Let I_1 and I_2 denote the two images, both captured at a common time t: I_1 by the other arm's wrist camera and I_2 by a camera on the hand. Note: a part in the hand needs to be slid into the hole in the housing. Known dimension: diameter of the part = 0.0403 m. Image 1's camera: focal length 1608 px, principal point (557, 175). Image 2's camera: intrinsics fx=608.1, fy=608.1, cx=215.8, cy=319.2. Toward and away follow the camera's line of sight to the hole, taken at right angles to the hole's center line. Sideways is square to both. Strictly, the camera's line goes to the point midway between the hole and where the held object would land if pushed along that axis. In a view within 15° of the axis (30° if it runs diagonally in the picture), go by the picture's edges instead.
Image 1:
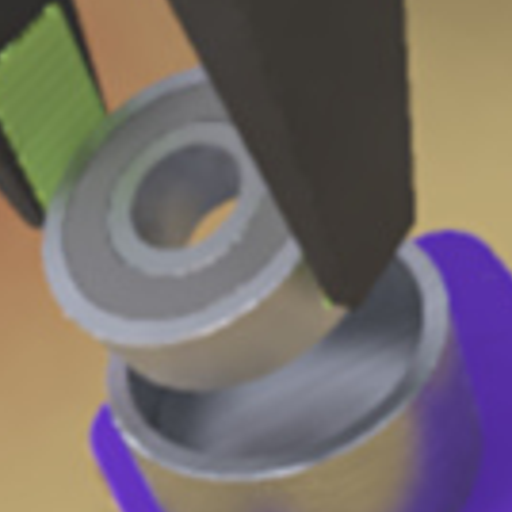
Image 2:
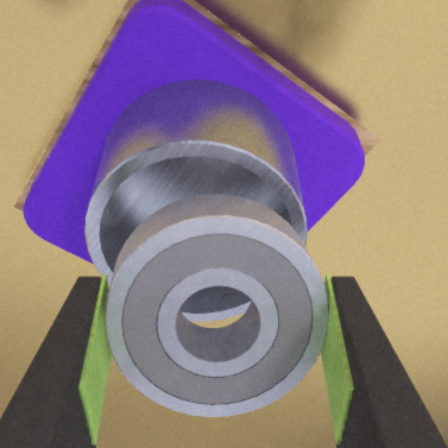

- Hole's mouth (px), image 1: (275, 334)
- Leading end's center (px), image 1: (237, 247)
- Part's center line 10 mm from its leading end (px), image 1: (200, 210)
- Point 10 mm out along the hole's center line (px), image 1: (255, 283)
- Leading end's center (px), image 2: (213, 293)
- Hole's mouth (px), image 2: (196, 243)
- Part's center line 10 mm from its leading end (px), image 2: (216, 316)
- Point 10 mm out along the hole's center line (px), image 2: (195, 273)
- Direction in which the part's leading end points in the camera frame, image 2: [-0.06, -0.45, 0.89]
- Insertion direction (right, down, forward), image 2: [0.00, -0.69, 0.72]
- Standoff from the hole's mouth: 12.8 mm
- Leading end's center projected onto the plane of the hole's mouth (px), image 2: (214, 254)
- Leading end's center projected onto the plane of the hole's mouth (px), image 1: (263, 313)
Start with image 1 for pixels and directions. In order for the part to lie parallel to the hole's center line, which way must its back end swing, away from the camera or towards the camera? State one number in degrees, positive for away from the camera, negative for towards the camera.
9
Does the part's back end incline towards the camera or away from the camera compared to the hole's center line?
Towards
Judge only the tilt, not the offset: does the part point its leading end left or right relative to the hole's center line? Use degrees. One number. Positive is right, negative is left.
15
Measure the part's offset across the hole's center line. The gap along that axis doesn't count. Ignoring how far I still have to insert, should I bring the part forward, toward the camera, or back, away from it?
I should bring it forward.
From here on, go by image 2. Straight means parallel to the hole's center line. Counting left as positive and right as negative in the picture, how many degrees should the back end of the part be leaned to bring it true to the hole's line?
3°
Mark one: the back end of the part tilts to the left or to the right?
right
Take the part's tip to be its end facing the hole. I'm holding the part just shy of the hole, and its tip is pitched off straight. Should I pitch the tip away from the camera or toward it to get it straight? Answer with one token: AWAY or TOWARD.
TOWARD
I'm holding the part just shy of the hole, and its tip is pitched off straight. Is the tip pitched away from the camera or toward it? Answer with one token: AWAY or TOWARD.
AWAY
